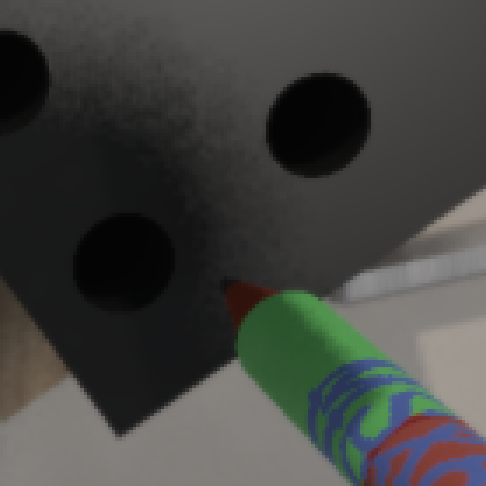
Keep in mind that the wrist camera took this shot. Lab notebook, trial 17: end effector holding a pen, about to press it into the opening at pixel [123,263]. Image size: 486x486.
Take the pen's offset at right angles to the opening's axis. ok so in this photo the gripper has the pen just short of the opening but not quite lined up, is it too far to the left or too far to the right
too far to the right

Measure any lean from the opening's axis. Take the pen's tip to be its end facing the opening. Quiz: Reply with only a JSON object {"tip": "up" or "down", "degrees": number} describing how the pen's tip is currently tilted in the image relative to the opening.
{"tip": "up", "degrees": 2}

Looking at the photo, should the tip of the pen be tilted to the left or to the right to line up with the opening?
To the right.
